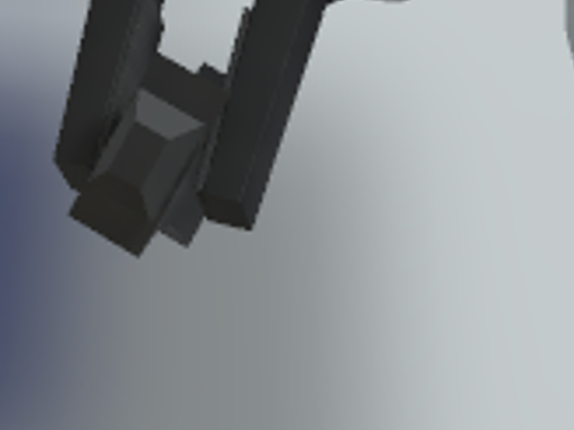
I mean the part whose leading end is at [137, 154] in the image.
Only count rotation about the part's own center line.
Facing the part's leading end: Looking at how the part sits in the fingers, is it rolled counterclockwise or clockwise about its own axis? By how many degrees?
17.6° clockwise
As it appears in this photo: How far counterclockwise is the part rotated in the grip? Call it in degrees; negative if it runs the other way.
-17.6
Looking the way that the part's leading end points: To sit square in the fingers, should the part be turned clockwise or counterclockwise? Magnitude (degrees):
17.6° clockwise
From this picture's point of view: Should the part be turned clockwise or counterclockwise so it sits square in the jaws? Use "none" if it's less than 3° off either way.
counterclockwise
